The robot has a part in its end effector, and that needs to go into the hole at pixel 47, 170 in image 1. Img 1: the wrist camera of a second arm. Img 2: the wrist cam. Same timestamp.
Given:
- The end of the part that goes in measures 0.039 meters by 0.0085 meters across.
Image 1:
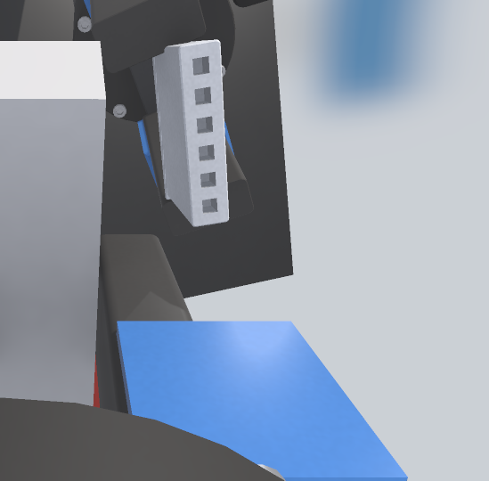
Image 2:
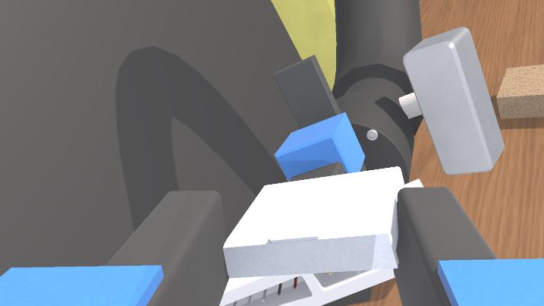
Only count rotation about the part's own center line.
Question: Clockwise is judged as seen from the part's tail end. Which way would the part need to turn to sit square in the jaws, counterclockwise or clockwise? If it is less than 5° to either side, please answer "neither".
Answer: Clockwise

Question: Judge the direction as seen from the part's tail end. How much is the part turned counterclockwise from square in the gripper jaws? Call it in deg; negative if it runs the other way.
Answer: 16.3

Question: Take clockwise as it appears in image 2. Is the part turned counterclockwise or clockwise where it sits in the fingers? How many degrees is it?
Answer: 16.3° counterclockwise
